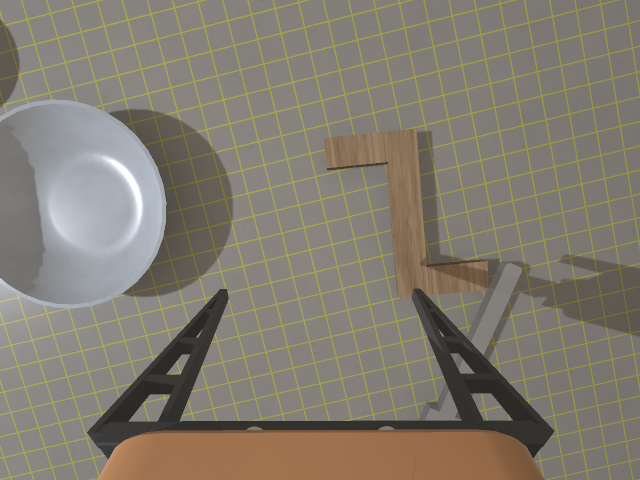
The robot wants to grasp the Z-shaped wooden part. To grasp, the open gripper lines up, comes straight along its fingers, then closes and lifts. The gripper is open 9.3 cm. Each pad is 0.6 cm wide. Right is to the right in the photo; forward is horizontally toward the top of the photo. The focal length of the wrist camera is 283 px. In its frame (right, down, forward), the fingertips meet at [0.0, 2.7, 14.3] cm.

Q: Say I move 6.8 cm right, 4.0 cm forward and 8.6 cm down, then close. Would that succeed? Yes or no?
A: Yes
